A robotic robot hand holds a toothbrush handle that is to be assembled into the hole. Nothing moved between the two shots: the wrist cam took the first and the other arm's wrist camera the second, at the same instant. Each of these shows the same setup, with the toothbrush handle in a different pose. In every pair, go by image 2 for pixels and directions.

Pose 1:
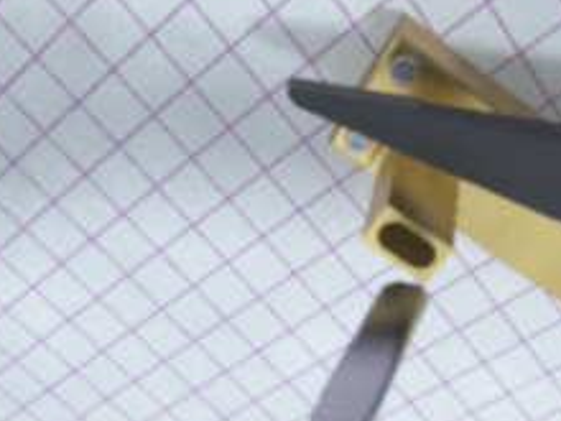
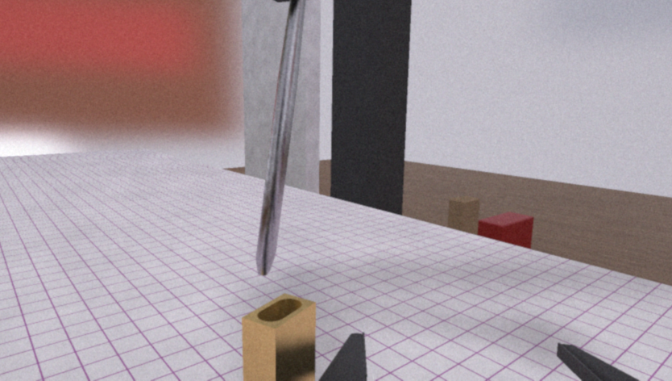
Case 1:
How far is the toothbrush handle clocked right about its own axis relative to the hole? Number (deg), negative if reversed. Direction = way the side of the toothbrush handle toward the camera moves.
29
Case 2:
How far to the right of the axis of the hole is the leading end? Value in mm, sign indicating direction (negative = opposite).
-3.8
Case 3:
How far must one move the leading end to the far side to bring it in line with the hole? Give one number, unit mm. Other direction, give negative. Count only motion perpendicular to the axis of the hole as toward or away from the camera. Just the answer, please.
0.9
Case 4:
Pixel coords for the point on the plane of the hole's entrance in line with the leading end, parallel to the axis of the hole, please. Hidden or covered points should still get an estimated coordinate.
(264, 311)

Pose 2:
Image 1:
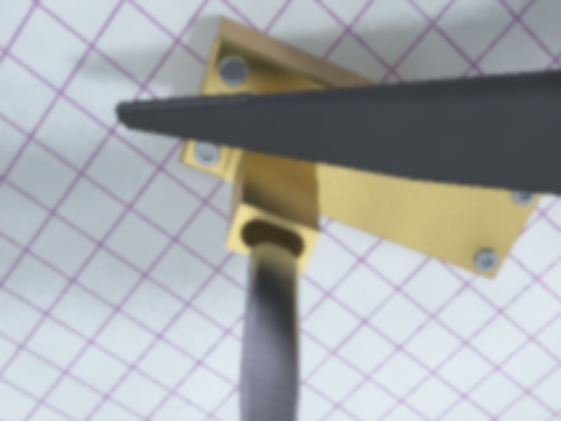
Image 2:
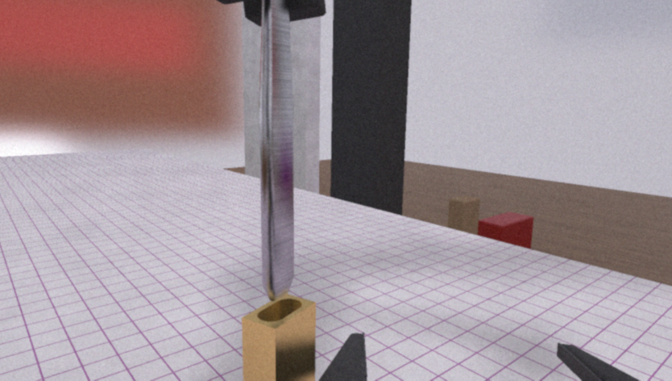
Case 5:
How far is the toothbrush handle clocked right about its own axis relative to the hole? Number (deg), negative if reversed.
0
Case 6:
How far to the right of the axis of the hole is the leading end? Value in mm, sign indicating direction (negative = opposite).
-0.4
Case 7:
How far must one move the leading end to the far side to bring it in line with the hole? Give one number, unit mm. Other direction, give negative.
0.4
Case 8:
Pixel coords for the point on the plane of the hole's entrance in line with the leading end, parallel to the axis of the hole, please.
(278, 310)

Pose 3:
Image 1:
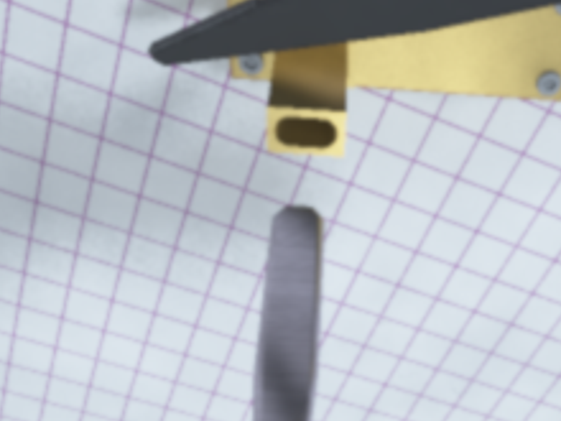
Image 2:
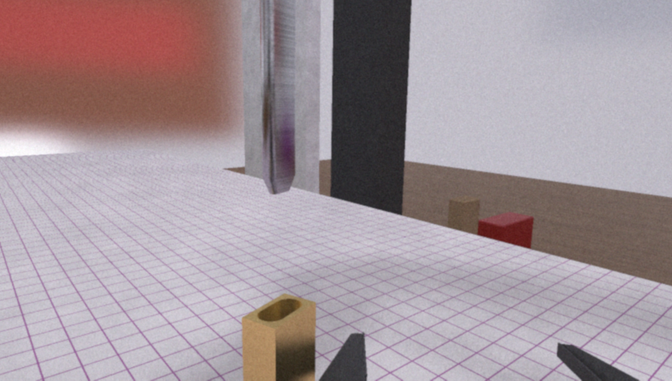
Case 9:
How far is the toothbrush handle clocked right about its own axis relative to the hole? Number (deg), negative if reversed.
0
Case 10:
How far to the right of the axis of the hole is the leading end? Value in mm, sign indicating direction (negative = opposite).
0.0
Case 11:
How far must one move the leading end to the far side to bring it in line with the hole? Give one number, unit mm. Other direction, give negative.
0.0
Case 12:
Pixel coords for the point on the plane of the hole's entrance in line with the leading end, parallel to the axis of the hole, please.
(280, 309)
